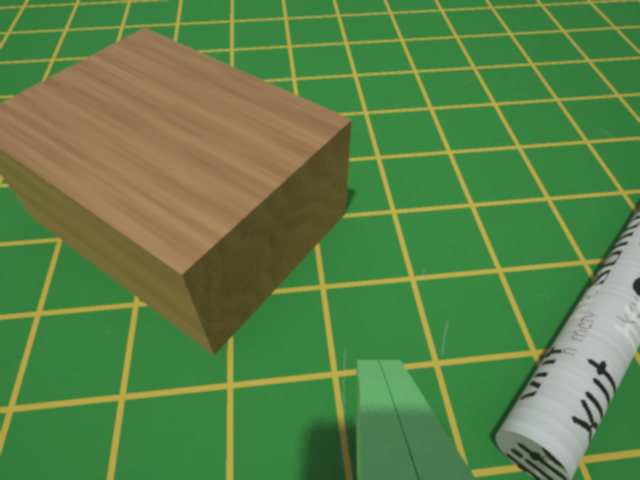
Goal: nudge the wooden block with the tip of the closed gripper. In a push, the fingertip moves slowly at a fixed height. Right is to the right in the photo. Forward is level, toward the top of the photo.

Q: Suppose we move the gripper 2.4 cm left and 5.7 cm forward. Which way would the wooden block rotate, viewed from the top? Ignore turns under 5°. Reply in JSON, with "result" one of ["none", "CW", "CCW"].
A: {"result": "CCW"}
